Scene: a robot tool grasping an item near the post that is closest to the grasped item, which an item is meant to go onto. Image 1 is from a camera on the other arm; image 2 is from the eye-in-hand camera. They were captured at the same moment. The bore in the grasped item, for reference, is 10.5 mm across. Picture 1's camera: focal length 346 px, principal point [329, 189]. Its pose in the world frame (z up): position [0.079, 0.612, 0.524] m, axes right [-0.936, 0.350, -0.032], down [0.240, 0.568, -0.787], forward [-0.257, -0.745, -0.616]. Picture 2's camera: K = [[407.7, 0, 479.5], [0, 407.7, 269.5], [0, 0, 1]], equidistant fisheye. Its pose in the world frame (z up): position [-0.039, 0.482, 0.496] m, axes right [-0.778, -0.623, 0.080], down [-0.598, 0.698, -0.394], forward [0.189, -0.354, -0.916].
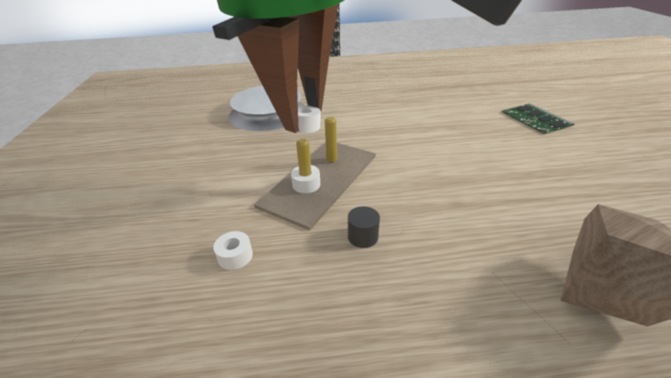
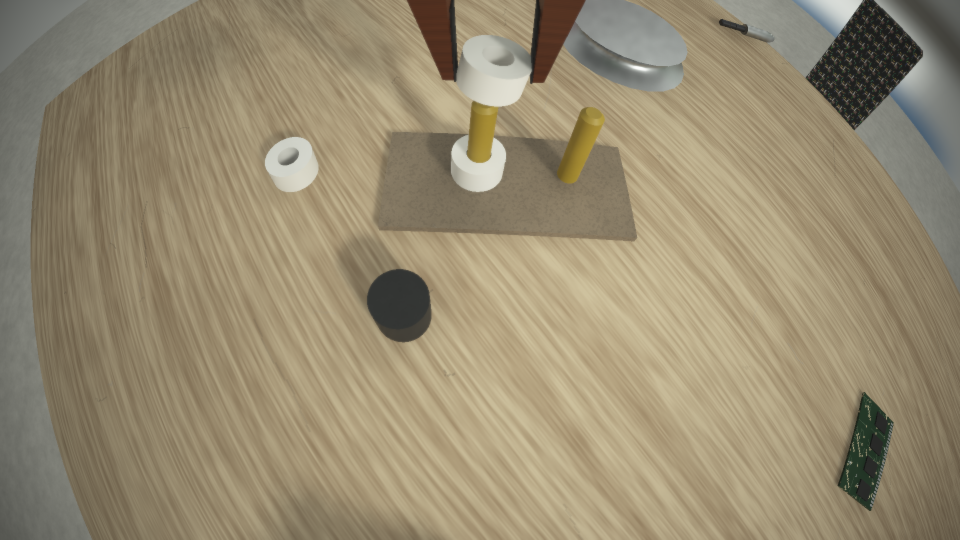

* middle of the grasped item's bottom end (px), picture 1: [304, 127]
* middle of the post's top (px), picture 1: [302, 140]
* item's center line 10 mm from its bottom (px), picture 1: [304, 113]
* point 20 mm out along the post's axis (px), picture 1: [300, 115]
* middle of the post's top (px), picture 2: [485, 102]
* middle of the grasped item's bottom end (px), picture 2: [489, 83]
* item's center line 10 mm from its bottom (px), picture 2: [496, 61]
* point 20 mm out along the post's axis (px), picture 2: [490, 59]
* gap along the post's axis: 11.7 mm
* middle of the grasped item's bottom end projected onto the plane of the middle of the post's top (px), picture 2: [486, 107]
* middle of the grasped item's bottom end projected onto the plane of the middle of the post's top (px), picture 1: [305, 141]

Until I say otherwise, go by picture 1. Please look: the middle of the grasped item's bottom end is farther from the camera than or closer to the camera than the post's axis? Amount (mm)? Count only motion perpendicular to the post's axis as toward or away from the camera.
1.4 mm closer

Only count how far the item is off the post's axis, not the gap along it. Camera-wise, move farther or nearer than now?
Farther

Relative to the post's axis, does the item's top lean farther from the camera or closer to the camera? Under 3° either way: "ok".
farther

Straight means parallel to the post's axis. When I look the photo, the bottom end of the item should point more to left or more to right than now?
right

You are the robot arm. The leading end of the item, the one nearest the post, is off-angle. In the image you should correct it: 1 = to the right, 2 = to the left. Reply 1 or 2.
1

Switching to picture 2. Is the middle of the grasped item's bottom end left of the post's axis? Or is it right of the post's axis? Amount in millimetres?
0.4 mm right
